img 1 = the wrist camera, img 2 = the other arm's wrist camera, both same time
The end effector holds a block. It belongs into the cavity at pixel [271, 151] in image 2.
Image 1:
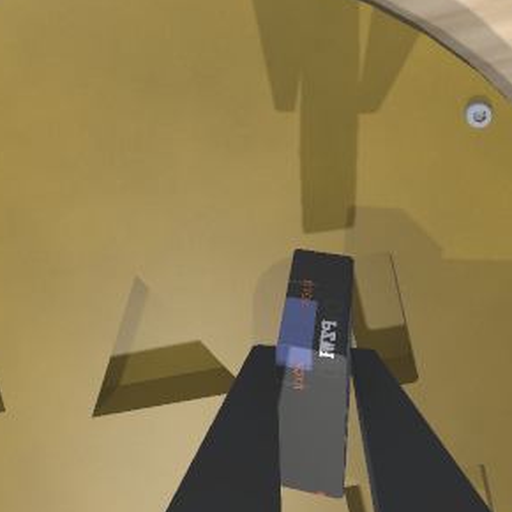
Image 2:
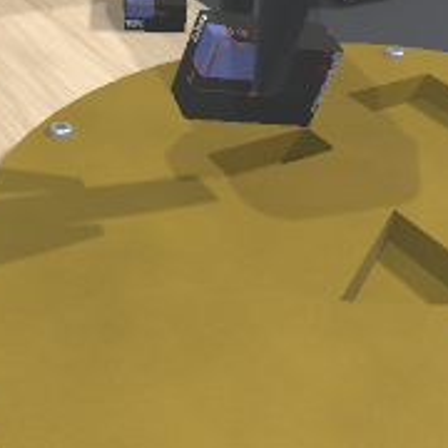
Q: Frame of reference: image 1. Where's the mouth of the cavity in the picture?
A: (378, 321)
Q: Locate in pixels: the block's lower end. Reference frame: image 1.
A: (322, 319)
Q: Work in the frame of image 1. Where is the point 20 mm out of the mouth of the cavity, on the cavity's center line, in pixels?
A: (393, 383)
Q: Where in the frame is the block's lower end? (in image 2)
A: (240, 107)
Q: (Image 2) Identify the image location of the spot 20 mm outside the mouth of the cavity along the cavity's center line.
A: (279, 87)
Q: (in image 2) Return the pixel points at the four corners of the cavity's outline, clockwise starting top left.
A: (204, 154), (306, 127), (336, 148), (232, 179)
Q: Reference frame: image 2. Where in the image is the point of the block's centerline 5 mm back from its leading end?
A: (247, 91)
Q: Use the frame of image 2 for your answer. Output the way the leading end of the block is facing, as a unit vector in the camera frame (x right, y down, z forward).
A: [-0.31, 0.85, 0.43]
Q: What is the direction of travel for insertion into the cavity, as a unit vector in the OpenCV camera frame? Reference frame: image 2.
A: [-0.08, 0.93, 0.36]
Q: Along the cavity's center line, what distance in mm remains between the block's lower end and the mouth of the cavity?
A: 25 mm
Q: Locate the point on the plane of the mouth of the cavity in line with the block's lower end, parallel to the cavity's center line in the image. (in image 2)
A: (231, 192)
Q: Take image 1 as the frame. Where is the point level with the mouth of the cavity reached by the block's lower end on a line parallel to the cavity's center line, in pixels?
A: (313, 250)
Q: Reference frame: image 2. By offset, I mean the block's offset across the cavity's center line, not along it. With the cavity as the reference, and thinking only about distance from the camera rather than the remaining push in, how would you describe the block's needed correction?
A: Further from the camera
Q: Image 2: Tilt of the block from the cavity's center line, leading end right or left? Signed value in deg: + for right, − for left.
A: -14
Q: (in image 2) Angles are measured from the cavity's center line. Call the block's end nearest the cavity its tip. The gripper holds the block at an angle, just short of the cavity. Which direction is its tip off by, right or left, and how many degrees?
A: Left, 14 degrees
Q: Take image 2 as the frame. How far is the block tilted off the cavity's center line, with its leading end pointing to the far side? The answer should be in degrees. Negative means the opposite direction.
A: 5
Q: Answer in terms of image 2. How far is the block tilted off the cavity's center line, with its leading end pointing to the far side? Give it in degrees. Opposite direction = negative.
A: 5
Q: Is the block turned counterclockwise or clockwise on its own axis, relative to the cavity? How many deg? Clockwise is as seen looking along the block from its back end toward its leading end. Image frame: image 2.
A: clockwise, 13°
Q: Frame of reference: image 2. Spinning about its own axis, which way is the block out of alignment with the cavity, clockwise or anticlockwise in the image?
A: It's out clockwise.
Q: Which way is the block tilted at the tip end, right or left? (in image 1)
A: Right
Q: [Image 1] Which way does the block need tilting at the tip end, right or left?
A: Left
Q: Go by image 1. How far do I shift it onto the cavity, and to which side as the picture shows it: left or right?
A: 13 mm to the right
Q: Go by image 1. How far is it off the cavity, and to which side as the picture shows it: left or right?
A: 13 mm to the left
